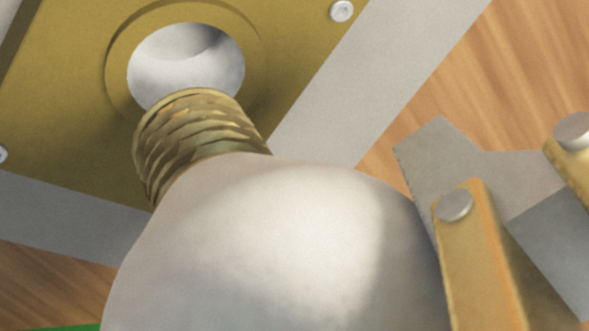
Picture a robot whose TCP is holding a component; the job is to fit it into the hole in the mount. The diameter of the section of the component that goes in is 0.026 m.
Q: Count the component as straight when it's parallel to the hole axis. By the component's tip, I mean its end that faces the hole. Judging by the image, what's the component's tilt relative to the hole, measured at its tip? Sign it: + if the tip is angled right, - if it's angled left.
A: -8°

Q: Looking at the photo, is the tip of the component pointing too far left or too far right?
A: It's pointing too far left.

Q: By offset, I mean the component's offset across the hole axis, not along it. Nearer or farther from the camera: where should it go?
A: nearer

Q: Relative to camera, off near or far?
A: Far

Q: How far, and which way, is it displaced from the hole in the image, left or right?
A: 1.9 mm left

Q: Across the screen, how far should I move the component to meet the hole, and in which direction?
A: 1.9 mm to the right

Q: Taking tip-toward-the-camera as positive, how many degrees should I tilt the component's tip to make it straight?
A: 5 degrees

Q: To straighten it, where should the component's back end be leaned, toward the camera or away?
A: It should be leaned away from the camera.
